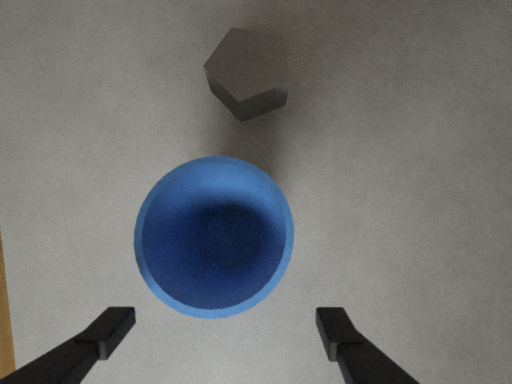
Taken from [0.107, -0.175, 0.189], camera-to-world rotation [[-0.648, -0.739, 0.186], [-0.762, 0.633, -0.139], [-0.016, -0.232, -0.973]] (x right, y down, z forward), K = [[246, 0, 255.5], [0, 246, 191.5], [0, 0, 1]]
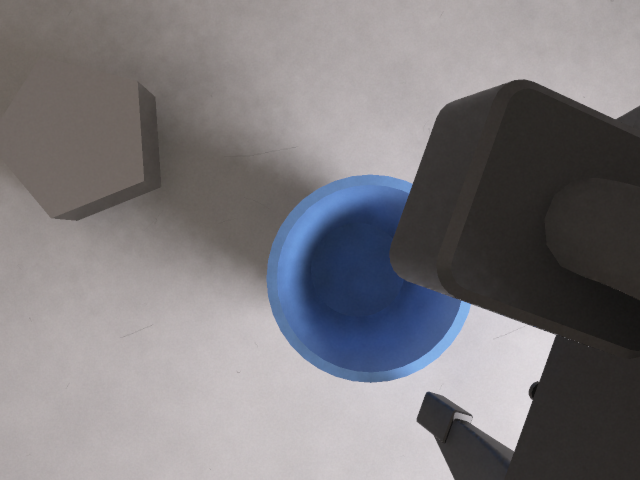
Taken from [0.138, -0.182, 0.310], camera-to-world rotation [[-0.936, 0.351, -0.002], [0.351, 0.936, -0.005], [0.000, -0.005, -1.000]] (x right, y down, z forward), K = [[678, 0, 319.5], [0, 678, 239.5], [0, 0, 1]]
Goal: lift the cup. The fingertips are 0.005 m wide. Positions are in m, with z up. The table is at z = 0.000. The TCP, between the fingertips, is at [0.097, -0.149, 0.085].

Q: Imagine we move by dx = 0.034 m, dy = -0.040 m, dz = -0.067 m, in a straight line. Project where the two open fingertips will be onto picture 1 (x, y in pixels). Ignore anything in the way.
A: [202, 210] and [302, 210]

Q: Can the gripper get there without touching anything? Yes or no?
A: No

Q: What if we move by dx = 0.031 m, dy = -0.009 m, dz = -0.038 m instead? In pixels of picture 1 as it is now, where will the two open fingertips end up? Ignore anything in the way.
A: [152, 241] and [274, 241]
